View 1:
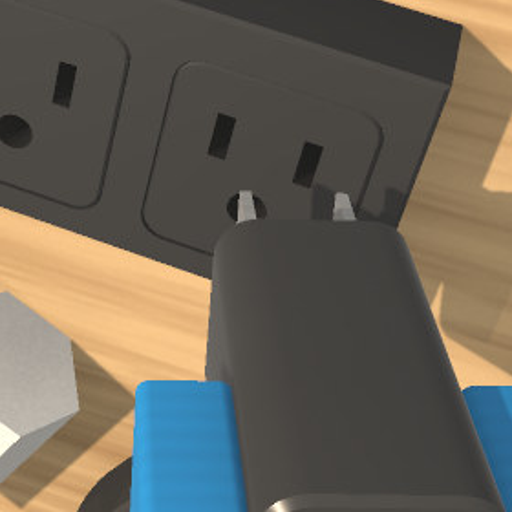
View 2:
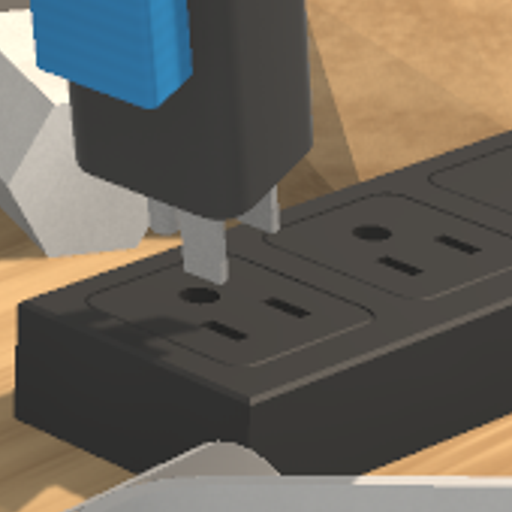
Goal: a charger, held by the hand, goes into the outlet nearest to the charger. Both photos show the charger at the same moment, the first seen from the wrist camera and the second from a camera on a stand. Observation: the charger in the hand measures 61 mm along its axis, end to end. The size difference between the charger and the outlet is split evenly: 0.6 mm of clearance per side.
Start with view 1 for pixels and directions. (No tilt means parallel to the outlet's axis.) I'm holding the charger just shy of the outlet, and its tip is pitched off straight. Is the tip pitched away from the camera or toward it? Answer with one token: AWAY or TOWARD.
AWAY
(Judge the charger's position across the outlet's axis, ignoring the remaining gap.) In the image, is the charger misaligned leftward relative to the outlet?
No
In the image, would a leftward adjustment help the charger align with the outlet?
Yes
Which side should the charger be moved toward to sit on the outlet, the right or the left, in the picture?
left
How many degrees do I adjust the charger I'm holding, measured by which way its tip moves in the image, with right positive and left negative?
17°
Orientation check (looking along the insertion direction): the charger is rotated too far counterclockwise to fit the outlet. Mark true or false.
True
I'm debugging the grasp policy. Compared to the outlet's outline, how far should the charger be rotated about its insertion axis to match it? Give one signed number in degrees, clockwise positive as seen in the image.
9°
